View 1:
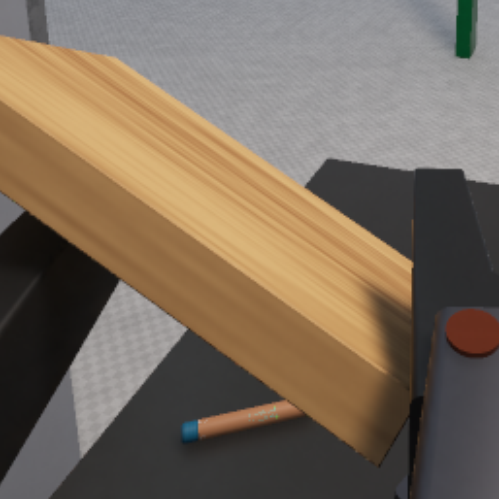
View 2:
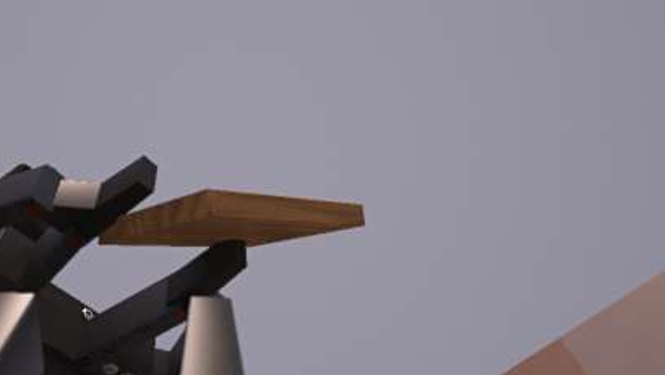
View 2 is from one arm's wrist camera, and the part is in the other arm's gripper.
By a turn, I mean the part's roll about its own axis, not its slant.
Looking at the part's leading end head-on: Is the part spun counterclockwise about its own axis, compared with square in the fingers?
Yes
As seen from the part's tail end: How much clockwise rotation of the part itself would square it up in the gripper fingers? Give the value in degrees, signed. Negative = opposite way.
-31.9
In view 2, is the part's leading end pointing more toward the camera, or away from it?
Toward
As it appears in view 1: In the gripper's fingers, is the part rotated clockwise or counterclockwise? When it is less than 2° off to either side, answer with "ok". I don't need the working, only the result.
Clockwise
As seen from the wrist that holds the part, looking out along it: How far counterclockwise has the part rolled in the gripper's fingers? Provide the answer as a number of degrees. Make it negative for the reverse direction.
-31.9
